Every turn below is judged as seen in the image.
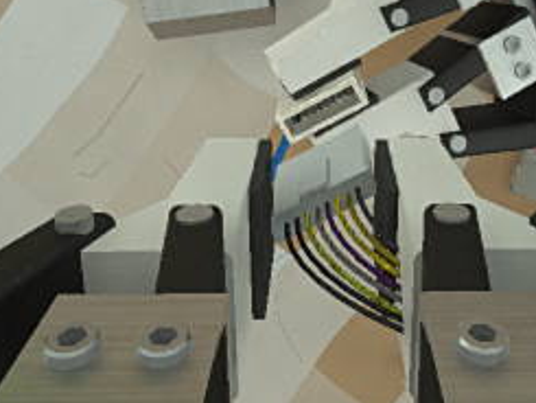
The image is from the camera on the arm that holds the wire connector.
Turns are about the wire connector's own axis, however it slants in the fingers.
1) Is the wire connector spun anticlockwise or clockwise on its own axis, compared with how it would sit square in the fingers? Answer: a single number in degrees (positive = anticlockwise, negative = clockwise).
29
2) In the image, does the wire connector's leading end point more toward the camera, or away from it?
away
